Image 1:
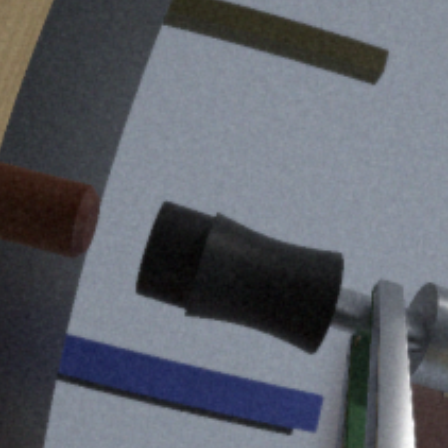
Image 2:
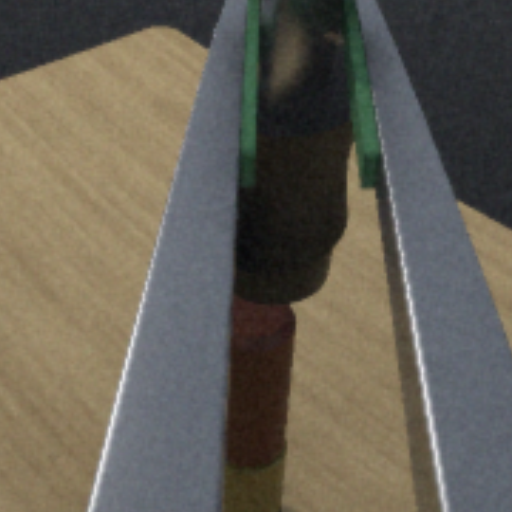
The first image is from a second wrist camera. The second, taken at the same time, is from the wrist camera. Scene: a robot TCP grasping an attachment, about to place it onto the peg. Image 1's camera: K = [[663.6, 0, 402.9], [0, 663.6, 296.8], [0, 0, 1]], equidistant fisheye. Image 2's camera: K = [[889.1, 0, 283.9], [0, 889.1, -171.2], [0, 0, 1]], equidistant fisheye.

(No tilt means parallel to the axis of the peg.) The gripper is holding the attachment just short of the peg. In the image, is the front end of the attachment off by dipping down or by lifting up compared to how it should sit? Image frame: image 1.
up
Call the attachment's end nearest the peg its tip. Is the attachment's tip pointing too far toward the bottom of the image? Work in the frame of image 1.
No
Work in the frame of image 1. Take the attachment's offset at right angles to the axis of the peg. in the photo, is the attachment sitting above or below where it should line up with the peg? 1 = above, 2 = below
2
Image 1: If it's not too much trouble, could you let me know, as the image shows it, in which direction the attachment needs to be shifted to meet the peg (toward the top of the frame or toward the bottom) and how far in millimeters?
Toward the top of the frame, 1.5 mm
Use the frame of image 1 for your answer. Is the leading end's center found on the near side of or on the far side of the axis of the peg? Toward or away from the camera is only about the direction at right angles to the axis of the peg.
far side
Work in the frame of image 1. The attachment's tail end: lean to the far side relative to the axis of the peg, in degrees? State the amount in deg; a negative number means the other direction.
1
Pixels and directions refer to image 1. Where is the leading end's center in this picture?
(150, 246)
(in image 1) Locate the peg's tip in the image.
(91, 224)
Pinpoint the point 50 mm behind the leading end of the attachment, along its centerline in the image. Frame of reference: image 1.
(365, 315)
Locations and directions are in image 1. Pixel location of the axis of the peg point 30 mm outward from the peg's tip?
(225, 258)
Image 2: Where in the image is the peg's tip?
(253, 313)
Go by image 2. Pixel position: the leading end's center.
(269, 262)
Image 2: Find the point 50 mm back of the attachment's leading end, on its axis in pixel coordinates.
(301, 26)
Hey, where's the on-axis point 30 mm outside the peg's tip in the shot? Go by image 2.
(259, 194)
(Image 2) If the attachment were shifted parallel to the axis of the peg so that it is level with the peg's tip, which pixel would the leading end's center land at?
(266, 312)
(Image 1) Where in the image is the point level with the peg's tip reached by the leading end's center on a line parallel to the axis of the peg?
(91, 231)
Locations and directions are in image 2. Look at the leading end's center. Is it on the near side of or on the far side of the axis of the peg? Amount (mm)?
far side, 0.3 mm
